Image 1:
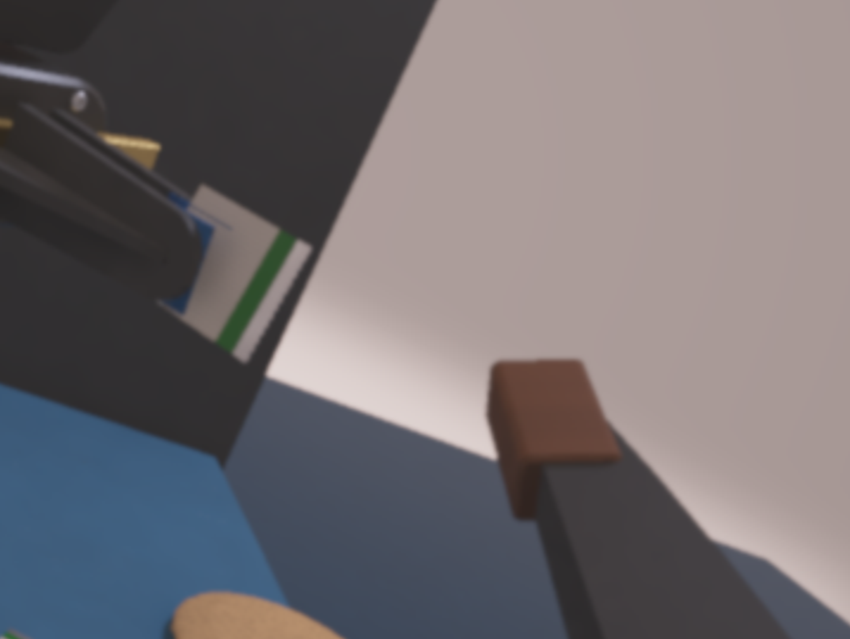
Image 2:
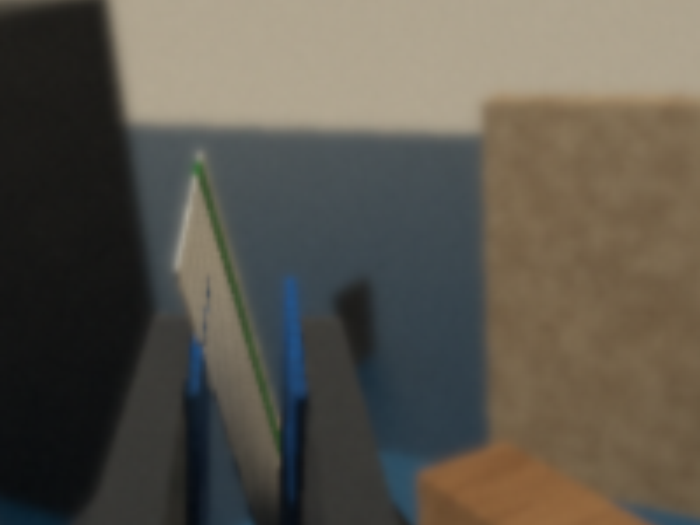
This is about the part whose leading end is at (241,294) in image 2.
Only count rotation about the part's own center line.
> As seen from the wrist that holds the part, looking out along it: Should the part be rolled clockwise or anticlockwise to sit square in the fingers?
clockwise
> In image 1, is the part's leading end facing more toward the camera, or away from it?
toward
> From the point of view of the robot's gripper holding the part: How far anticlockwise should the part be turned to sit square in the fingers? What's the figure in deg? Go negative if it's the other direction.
-16
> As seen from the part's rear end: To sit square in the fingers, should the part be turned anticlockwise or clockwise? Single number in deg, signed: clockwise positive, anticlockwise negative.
16
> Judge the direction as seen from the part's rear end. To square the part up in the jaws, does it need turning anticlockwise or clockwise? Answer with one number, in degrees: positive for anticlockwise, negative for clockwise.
-16
